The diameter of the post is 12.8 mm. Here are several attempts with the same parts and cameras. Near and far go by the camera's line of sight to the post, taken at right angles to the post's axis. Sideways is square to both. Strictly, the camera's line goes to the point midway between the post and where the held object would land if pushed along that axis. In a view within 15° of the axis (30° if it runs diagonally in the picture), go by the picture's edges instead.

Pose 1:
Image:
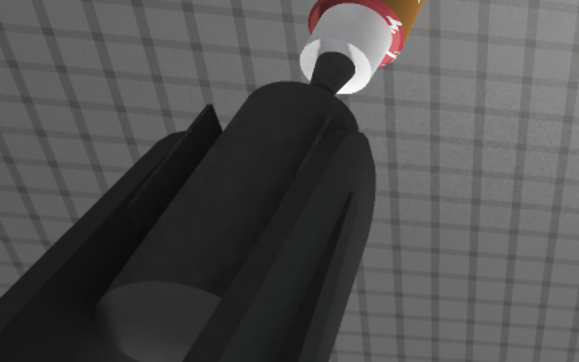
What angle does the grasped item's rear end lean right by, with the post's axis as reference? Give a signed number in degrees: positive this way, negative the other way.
0
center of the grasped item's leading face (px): (302, 124)

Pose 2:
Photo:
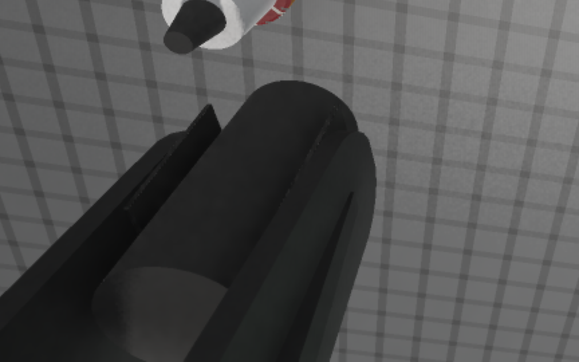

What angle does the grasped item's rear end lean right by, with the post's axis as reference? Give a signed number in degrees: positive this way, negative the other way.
-2
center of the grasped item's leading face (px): (301, 125)

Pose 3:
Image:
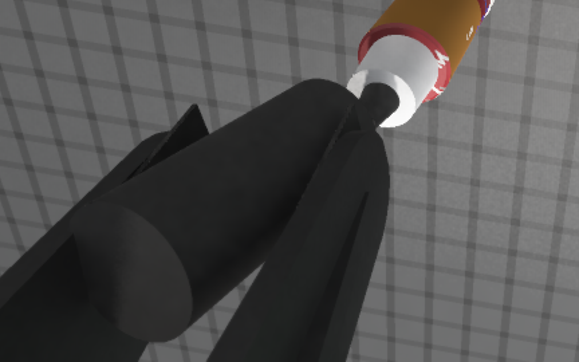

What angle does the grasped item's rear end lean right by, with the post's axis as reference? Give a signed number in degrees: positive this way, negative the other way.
-15
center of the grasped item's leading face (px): (330, 130)

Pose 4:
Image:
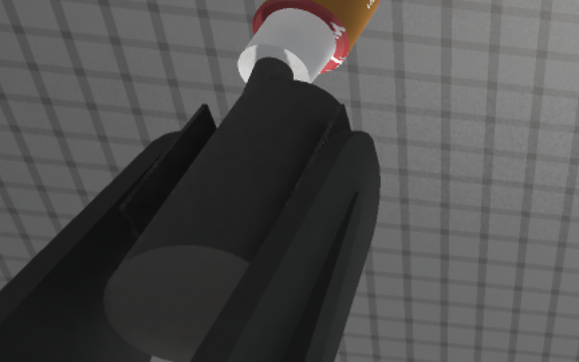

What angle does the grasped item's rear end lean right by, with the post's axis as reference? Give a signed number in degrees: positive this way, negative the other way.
+2
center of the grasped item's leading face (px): (291, 126)

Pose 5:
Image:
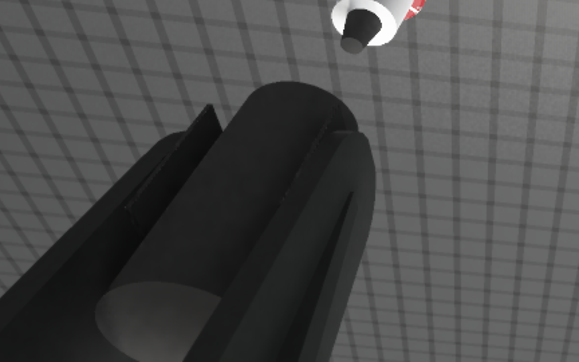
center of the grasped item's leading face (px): (302, 124)
